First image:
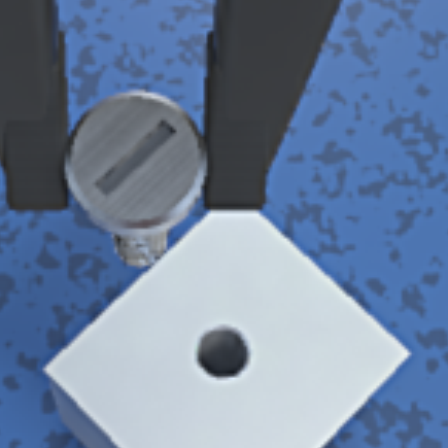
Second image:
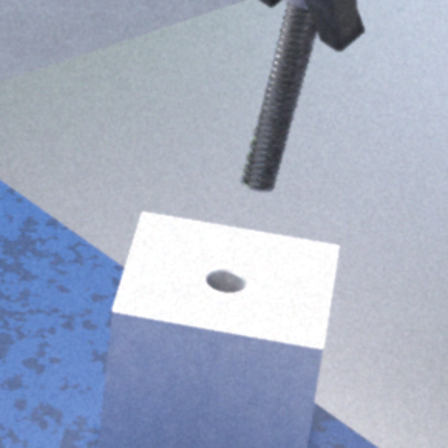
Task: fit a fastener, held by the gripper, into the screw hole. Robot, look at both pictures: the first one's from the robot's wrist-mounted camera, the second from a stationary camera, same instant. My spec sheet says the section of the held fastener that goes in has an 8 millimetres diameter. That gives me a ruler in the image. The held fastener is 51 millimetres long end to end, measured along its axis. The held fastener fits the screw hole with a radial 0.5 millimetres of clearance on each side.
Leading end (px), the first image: (140, 241)
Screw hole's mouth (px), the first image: (222, 352)
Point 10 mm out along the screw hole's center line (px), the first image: (226, 339)
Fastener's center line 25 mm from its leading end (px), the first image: (138, 207)
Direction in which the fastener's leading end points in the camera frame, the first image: [0.01, 0.23, 0.97]
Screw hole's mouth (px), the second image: (226, 281)
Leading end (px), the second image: (256, 184)
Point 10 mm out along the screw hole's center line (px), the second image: (230, 245)
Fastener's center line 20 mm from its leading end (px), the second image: (278, 103)
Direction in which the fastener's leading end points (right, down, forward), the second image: [-0.18, 0.90, 0.41]
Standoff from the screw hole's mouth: 37.1 mm
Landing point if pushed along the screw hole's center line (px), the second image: (237, 323)
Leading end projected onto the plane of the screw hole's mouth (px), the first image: (139, 307)

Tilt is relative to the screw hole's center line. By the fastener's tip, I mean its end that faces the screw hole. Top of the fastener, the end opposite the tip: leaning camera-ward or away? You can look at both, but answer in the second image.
Away

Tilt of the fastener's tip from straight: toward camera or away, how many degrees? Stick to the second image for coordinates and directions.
Toward, 5.2°

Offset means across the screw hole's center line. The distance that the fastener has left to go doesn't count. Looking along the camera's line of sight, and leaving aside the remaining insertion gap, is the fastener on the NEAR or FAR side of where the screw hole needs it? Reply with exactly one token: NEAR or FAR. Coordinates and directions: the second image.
NEAR

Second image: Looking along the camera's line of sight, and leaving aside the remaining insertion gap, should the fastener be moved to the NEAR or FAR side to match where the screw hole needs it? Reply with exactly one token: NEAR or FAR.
FAR

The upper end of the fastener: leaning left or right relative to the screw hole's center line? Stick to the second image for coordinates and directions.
Right

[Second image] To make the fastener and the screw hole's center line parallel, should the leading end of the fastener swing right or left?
Right
